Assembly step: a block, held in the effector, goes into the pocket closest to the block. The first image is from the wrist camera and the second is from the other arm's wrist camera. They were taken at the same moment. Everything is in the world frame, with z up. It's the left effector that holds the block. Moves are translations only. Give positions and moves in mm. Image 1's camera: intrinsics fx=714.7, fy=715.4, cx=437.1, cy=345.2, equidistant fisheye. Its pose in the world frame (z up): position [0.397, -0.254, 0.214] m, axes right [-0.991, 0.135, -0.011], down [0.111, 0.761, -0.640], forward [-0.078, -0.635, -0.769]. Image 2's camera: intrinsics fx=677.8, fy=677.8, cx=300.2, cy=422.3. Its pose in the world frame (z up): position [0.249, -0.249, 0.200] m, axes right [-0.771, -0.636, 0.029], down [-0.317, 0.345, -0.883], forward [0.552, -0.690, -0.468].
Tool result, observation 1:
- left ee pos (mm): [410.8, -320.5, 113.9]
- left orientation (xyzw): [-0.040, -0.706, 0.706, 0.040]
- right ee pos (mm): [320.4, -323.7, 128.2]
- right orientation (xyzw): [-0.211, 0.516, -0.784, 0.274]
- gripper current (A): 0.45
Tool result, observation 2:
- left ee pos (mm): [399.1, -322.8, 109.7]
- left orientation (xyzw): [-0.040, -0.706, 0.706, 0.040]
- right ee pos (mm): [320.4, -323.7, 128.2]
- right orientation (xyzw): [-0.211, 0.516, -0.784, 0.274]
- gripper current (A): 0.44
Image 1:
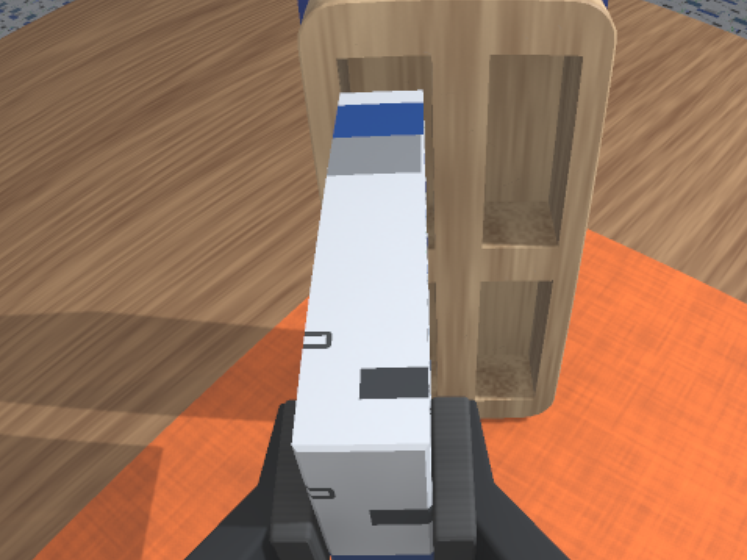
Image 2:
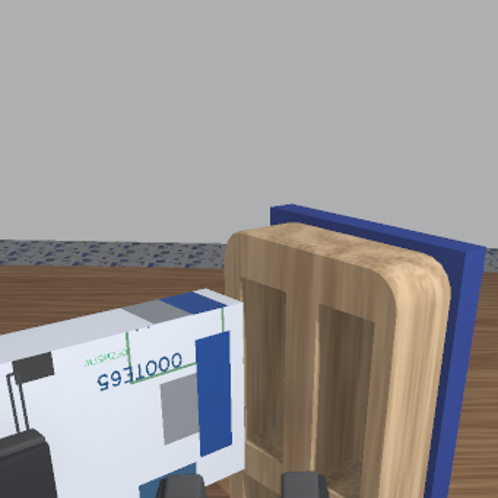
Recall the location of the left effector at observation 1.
[410.8, -320.5, 113.9]
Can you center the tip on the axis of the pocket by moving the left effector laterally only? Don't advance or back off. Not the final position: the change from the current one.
[0.0, 0.0, -1.5]
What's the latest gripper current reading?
0.44 A
